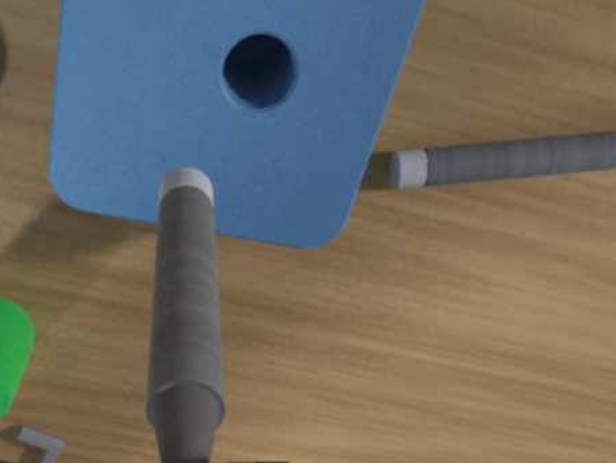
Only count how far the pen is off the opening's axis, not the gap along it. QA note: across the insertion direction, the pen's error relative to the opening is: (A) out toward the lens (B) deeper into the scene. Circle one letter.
B
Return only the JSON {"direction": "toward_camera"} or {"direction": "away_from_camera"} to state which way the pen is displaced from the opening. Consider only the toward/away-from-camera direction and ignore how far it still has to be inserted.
{"direction": "away_from_camera"}
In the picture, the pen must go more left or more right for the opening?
More right
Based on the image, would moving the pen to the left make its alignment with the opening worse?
Yes
